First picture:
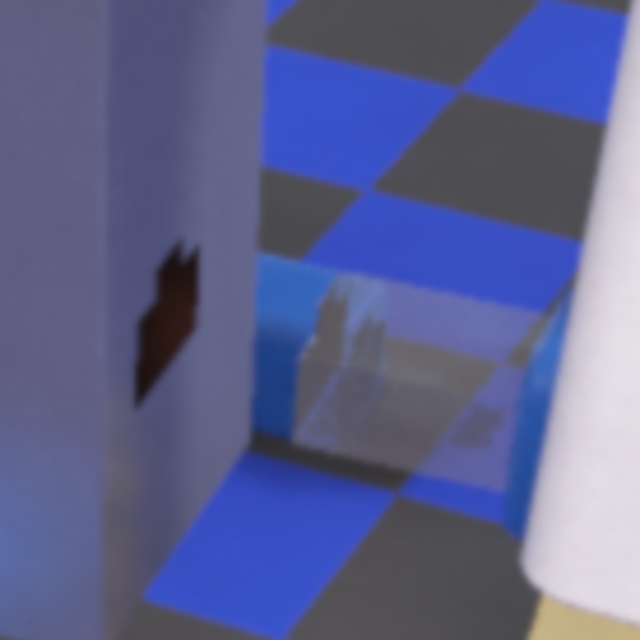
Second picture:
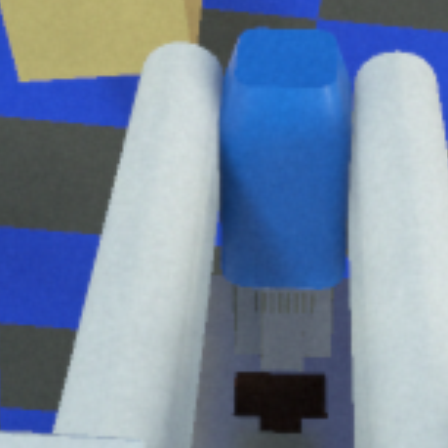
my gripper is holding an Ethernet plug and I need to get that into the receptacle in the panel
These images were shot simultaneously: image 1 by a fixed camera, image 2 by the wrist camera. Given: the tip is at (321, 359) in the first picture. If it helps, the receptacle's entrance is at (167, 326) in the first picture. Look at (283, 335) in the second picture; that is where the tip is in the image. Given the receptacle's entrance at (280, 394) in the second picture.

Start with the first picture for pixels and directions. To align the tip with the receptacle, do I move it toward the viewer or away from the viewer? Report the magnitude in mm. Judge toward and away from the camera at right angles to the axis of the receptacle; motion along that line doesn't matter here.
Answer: Toward, 0.1 mm

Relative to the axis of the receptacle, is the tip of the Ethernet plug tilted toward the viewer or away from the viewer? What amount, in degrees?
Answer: Toward, 2°
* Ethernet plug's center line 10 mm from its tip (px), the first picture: (464, 391)
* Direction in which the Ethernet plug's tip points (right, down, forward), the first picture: [-0.93, -0.26, 0.26]
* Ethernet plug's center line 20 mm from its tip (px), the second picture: (284, 214)
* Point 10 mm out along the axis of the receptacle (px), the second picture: (283, 342)
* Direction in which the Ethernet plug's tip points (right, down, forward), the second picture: [0.00, 0.85, 0.53]
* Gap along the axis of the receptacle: 11.1 mm
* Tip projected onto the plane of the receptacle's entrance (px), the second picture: (280, 394)
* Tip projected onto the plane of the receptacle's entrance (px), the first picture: (167, 327)
